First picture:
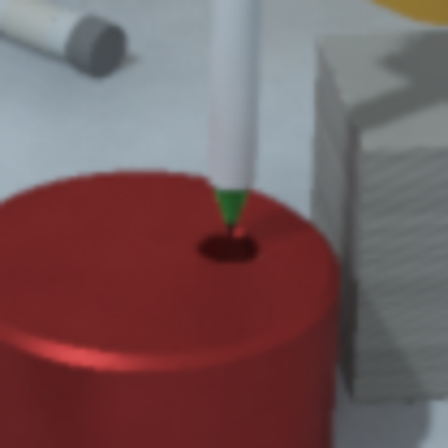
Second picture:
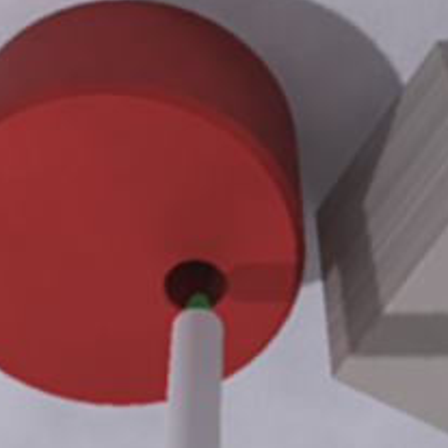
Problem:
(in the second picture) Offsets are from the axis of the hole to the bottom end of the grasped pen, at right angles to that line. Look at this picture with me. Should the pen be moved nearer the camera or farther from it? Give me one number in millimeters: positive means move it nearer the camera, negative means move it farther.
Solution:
-1 mm

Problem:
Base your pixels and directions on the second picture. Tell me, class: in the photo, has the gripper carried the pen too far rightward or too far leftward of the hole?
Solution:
It has carried it too far rightward.

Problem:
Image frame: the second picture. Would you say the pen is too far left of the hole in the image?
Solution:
No

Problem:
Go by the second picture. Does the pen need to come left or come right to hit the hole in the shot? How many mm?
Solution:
Left, 1 mm
